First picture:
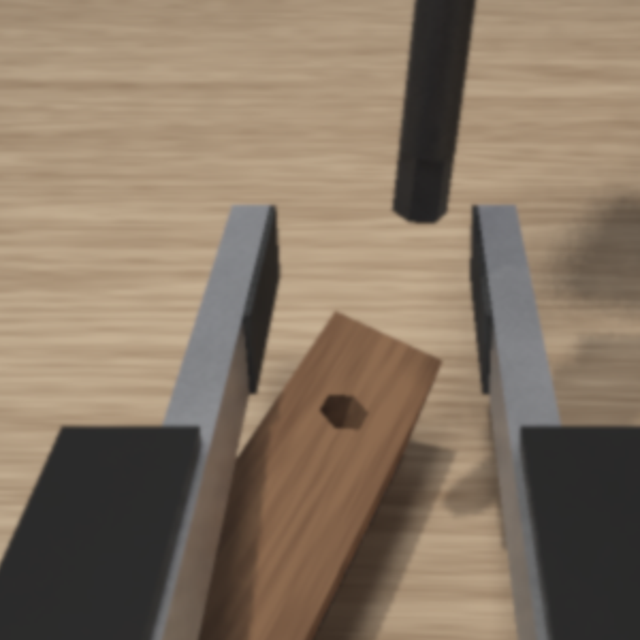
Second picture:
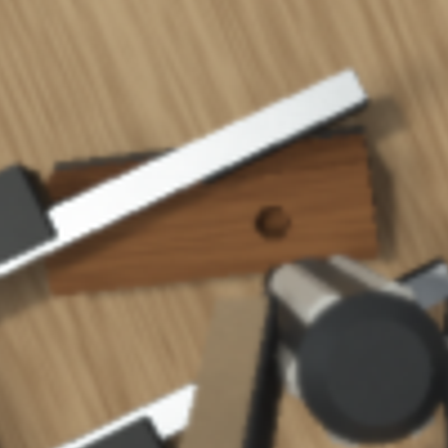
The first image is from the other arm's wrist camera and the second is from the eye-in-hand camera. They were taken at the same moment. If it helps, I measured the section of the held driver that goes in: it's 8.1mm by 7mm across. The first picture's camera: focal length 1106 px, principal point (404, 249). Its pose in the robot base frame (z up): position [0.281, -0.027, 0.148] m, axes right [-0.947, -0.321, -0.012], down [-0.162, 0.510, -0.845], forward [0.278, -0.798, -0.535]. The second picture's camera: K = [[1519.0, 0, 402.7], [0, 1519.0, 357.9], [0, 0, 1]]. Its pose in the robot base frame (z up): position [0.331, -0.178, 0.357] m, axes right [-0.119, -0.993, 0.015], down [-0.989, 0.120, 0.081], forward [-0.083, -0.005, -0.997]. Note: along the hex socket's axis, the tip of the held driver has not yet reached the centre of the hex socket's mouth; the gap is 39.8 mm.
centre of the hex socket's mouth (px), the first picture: (344, 411)
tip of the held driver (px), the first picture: (419, 215)
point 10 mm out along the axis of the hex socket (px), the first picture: (359, 369)
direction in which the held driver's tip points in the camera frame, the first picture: [-0.11, 0.90, 0.43]
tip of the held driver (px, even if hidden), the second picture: (281, 283)
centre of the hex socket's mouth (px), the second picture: (272, 223)
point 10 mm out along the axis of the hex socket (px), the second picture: (271, 237)
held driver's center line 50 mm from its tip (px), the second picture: (311, 310)
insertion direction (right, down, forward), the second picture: [-0.05, -0.38, 0.92]
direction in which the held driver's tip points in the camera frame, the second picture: [-0.17, -0.13, 0.98]
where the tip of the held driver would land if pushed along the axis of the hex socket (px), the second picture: (286, 221)
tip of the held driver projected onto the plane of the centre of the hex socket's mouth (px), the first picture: (350, 400)
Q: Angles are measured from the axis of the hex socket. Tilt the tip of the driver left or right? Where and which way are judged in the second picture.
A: Right
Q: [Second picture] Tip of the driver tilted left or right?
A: Left
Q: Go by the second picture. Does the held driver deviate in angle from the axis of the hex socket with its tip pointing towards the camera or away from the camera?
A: away
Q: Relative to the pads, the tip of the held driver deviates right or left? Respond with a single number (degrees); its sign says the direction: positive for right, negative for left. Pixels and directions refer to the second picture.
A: -9.9
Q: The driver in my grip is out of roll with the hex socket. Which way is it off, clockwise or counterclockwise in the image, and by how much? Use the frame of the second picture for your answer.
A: Clockwise, by 6.1°.
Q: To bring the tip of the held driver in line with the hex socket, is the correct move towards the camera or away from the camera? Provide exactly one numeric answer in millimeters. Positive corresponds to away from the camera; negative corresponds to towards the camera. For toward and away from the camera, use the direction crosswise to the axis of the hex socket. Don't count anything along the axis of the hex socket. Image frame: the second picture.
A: 1
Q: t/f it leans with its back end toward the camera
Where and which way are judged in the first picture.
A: false
